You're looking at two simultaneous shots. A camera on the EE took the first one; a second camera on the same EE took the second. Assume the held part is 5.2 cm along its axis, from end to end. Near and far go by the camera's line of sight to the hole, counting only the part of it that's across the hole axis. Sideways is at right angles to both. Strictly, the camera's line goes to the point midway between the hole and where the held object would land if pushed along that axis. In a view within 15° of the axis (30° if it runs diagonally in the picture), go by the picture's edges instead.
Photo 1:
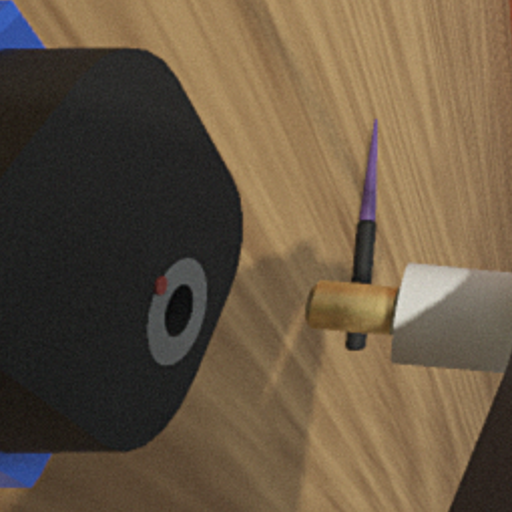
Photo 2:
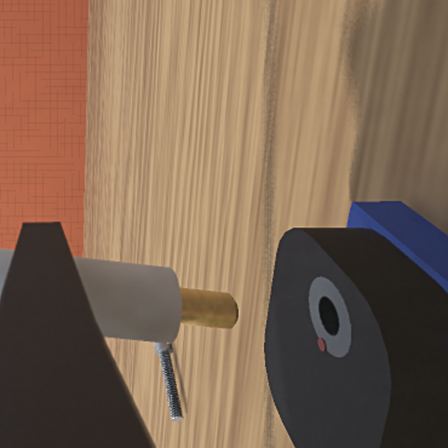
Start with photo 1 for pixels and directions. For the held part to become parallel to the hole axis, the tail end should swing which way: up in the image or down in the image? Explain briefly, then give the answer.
Tip at (310, 303)
20 mm back along its center line: (474, 318)
If it were straight, that would be at (474, 302)
The difference has a component of 16.5 px down in the image
At about 8.82 px/mm, that's 16.5 / 8.82 = 1.9 mm
Its tail end leans asin(1.9 / 20) = 5° that way, so its tip points up in the image
So: Up
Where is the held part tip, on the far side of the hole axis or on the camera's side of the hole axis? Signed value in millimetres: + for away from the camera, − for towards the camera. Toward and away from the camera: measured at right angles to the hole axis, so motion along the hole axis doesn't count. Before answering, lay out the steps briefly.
Photo 1: tip at (310, 303), hole at (179, 310)
Photo 2: tip at (232, 311), hole at (328, 315)
Let g be the gap along the axis, d the offset away from photo 1's camera, and s the offset downward in photo 1
s ≈ -0.7 mm
In photo 1 it looks 13.8 mm out along the axis: 0.87 g + 0.49 d = 13.8
In photo 2 it looks -0.8 mm across the axis (down is positive): -0.97 d + 0.25 s = -0.8
Solving: g = 15.5 mm, d = 0.6 mm
So: 0.6
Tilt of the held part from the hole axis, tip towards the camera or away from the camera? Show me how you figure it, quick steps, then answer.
If it were straight, the held part would be seen about 70° from end-on
It's seen about 77° from end-on
Its tail end leans 77 - 70 = 7° away from the camera, so its tip points towards the camera
So: Towards
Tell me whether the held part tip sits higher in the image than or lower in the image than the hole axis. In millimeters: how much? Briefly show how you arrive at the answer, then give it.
Tip at (310, 303), hole at (179, 310)
Gap along the axis ≈ 15.4 mm
Pushed straight in, it lands at (183, 304)
Its miss has a component of 6.1 px up in the image
Scale that way ≈ 9.12 px/mm
Offset = 6.1 / 9.12 = 0.7 mm
So: 0.7 mm higher
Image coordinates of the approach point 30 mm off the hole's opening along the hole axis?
(428, 308)
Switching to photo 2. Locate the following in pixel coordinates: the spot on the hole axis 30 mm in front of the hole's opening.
(145, 316)
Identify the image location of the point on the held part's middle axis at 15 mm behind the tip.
(144, 301)
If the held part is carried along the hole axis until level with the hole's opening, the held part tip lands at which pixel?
(326, 310)
